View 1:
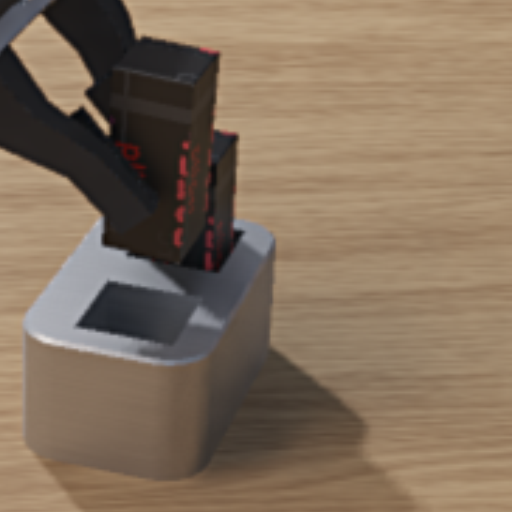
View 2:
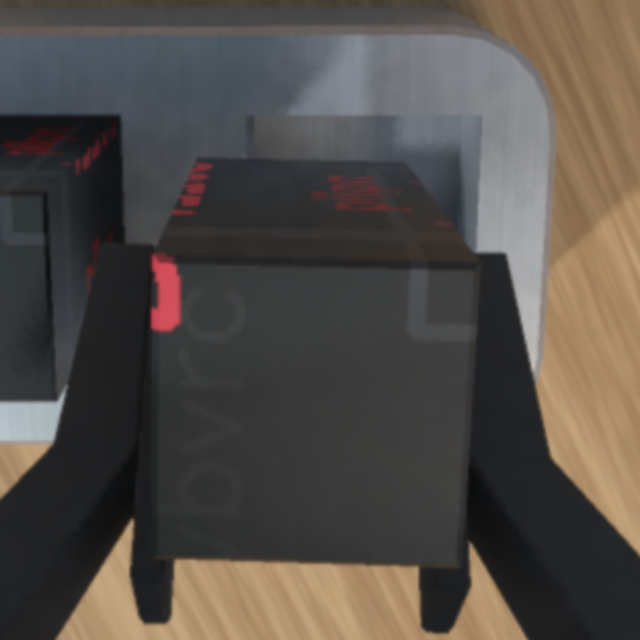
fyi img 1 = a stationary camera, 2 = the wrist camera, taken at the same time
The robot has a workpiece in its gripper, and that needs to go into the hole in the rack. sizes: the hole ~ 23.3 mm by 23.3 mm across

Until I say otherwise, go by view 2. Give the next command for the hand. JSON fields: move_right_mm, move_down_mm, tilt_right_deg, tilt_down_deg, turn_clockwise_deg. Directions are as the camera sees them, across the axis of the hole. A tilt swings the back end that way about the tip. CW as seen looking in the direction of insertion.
{"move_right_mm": 6.3, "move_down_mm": 0.7, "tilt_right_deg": -1, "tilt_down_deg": 3, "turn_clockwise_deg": -1}
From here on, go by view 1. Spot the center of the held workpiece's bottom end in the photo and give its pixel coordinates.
x=153, y=237
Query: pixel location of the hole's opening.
x=139, y=312
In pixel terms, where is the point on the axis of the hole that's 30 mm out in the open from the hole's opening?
x=143, y=194
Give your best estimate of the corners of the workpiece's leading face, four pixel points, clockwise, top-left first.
x=130, y=212, x=202, y=228, x=177, y=264, x=103, y=246
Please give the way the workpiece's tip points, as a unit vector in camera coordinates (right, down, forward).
[-0.07, 0.86, 0.50]
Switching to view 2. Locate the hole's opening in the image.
x=361, y=230
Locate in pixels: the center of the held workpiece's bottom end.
x=298, y=261
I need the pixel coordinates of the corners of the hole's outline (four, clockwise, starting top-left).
x=246, y=114, x=482, y=115, x=472, y=341, x=247, y=338
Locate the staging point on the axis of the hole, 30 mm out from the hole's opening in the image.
x=375, y=313
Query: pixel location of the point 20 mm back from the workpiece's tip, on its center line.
x=302, y=314
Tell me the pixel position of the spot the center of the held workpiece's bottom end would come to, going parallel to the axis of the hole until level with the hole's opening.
x=299, y=222
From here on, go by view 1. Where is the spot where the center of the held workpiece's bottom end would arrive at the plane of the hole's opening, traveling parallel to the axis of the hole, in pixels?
x=151, y=300
